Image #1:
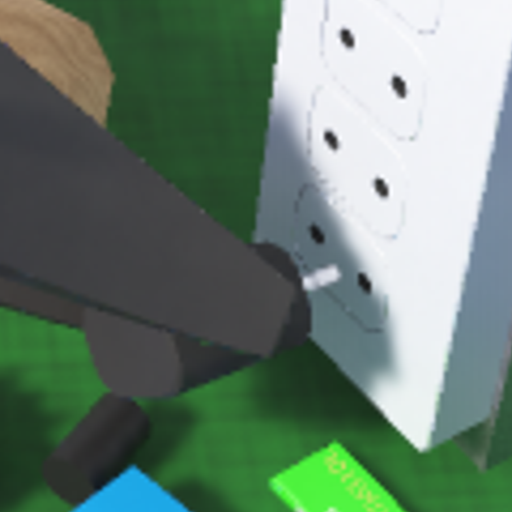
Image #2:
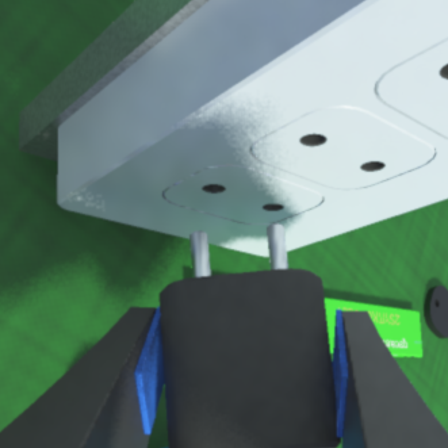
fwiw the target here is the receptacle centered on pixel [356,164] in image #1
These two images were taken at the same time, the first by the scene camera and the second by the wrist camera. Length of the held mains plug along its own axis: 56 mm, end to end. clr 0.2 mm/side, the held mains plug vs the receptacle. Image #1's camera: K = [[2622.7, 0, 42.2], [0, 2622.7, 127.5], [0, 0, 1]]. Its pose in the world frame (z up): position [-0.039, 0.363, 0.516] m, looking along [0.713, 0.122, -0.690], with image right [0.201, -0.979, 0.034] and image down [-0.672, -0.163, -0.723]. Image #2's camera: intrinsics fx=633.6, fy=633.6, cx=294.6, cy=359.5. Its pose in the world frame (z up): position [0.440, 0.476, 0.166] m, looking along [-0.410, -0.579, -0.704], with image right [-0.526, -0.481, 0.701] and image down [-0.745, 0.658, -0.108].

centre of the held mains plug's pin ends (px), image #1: [312, 274]
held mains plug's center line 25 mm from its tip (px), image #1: [231, 306]
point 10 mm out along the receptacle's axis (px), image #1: [322, 179]
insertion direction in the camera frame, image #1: [0.83, -0.36, 0.42]
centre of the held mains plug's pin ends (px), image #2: [236, 229]
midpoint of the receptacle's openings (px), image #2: [344, 154]
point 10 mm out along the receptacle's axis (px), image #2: [346, 199]
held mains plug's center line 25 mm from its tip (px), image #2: [245, 327]
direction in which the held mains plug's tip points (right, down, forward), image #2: [-0.10, -0.98, 0.19]
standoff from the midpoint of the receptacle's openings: 7.6 mm
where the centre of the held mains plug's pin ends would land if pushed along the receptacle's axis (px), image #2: [236, 200]
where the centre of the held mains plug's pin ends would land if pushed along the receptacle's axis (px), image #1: [337, 262]
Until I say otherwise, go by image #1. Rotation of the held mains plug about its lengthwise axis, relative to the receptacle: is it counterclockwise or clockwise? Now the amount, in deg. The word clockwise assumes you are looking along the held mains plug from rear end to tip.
44° counterclockwise
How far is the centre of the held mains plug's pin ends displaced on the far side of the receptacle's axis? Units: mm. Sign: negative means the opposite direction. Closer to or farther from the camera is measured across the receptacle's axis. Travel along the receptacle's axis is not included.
28.8
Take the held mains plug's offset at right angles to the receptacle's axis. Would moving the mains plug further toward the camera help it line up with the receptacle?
Yes
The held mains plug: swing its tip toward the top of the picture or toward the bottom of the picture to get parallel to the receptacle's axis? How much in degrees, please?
4° up
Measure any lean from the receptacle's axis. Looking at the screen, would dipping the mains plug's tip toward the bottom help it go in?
No
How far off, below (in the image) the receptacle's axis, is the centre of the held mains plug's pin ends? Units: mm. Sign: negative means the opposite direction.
19.5
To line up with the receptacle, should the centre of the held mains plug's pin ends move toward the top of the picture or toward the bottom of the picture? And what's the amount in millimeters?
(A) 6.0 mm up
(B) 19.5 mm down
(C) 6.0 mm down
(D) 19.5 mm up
D
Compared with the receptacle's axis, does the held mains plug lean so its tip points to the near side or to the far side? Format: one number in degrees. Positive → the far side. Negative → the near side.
5
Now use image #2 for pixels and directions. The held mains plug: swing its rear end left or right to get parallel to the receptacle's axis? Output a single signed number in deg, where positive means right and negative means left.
-4
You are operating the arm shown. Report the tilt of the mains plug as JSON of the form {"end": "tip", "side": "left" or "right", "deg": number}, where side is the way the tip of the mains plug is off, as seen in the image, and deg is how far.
{"end": "tip", "side": "left", "deg": 4}
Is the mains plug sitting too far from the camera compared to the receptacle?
Yes
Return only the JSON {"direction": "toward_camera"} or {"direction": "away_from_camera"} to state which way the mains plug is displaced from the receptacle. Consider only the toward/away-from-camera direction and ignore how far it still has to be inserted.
{"direction": "away_from_camera"}
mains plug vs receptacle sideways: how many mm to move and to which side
25.0 mm, right
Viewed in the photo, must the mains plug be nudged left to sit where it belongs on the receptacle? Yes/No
No
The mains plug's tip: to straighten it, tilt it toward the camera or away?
Toward, by 4°.
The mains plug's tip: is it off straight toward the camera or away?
Away, by 4°.
